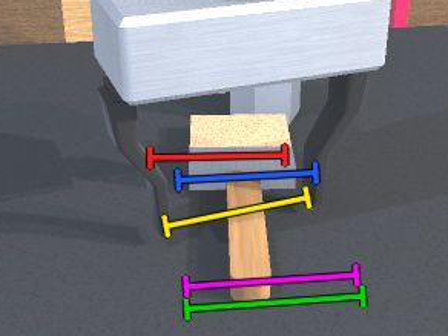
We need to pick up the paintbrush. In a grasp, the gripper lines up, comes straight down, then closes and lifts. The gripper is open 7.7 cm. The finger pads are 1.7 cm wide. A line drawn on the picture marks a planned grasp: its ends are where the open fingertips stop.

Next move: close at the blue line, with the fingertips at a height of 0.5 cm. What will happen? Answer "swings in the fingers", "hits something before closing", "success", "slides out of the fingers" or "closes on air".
success
